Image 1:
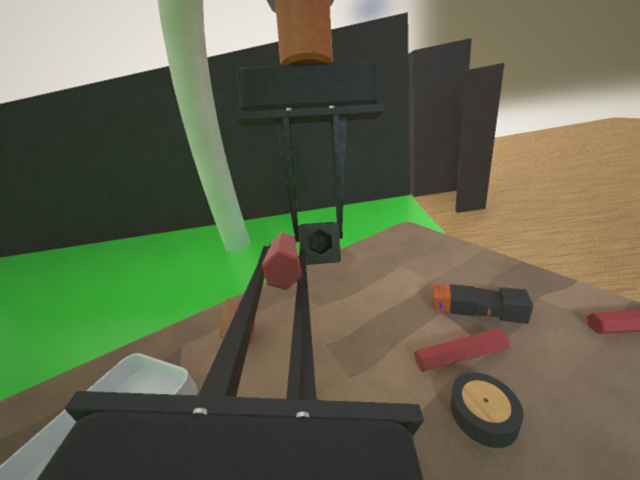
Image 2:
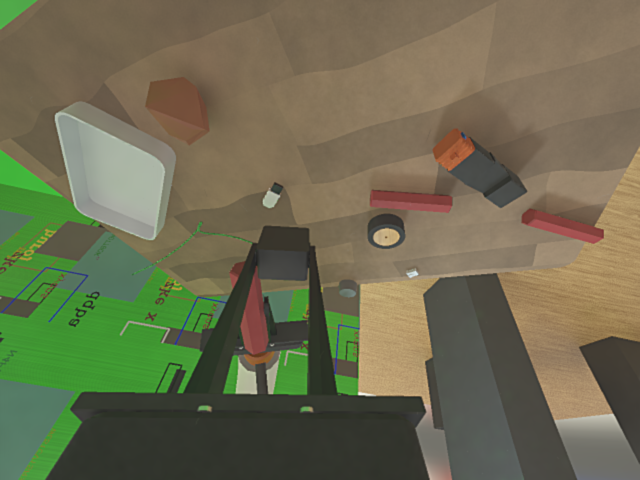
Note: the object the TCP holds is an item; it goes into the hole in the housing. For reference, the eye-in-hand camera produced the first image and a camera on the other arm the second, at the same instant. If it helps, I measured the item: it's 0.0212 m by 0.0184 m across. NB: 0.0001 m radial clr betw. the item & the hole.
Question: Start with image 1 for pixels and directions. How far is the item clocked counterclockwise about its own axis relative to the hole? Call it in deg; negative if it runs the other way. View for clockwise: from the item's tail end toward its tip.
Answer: 7
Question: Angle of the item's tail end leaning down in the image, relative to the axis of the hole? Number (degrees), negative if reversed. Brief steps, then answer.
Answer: Tip at [284, 244]
50 mm back along its center line: [283, 256]
If it were straight, that would be at [278, 254]
The difference has a component of 1.6 px down in the image
At about 1.52 px/mm, that's 1.6 / 1.52 = 1.1 mm
Its tail end leans asin(1.1 / 50) = 1° that way, so its tip points up in the image
Answer: 1
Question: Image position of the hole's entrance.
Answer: [320, 242]
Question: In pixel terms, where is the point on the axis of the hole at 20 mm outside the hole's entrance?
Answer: [321, 246]
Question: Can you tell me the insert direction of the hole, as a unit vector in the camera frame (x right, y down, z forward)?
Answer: [-0.05, -0.12, 0.99]
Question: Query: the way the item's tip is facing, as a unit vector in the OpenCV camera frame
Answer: [-0.12, -0.14, 0.98]
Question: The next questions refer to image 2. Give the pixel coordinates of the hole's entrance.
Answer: [285, 267]
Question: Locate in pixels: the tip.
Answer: [243, 267]
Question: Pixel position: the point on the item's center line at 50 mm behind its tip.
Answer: [252, 315]
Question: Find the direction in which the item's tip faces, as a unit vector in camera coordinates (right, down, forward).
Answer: [0.02, -0.85, -0.52]
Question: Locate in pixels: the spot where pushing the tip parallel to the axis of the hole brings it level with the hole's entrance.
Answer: [243, 266]
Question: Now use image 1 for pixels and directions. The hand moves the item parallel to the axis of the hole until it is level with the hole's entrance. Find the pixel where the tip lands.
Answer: [285, 244]
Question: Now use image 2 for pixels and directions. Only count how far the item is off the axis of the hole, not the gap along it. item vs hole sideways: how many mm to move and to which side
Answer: 29.8 mm, right
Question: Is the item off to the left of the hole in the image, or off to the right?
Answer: It's off to the left.
